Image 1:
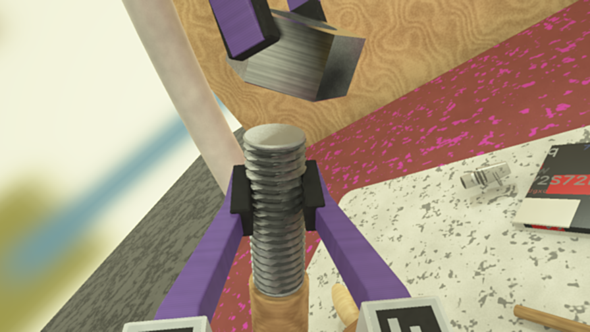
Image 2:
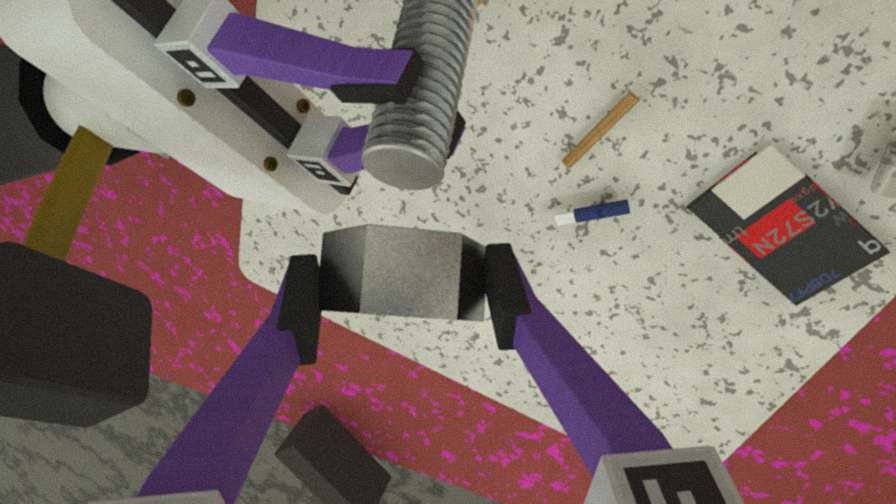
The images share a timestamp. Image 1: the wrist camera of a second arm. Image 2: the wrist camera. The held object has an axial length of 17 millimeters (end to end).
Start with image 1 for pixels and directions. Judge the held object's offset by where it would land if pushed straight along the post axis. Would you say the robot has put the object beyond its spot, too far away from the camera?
Yes

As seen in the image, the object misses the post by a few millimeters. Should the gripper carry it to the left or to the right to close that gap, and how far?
To the left, 3.8 mm

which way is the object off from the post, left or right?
right

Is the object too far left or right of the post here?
right

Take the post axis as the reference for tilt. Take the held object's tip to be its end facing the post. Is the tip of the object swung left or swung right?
It's swung left.
